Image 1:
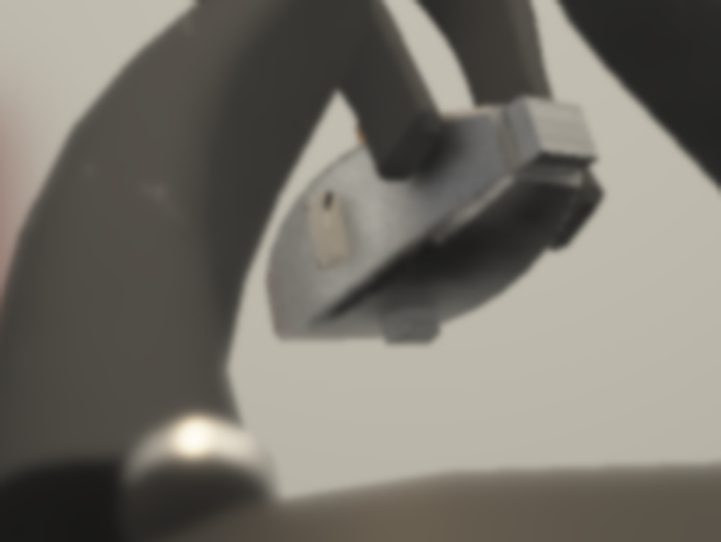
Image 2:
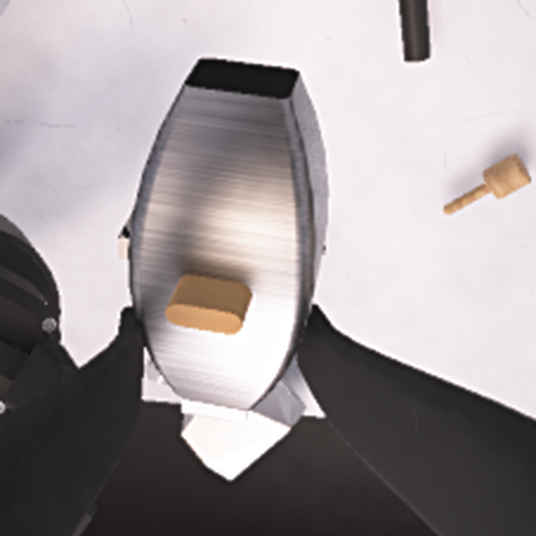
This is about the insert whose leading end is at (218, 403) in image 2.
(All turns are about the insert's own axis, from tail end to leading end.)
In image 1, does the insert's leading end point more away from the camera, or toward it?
toward

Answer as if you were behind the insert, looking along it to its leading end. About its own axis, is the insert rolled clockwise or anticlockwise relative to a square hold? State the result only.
clockwise

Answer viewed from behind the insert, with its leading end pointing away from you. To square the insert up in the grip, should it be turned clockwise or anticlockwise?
anticlockwise

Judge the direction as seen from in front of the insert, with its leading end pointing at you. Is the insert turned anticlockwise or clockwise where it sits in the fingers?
anticlockwise

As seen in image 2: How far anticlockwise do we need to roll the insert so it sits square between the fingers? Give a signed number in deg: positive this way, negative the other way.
16.0
